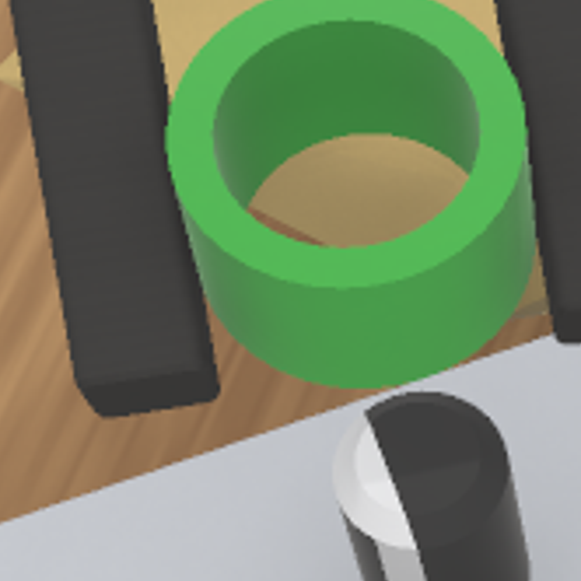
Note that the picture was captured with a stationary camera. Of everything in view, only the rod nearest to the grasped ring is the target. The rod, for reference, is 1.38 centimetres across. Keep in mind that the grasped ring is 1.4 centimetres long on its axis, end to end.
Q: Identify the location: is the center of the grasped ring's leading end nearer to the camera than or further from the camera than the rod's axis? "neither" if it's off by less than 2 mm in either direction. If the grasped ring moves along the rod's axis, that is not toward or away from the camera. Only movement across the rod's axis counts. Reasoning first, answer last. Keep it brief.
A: Leading end at [366, 241], rod at [417, 457]
Gap along the axis ≈ 21.9 mm
Pushed straight on, it lands at [403, 385]
Its miss has a component of 73.2 px further from the camera
Scale that way ≈ 11.4 px/mm
Offset = 73.2 / 11.4 = 6.4 mm
Final answer: Further
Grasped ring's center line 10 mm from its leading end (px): [353, 166]
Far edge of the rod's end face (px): [404, 403]
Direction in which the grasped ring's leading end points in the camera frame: [-0.05, 0.37, 0.93]
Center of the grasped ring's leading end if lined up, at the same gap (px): [382, 318]
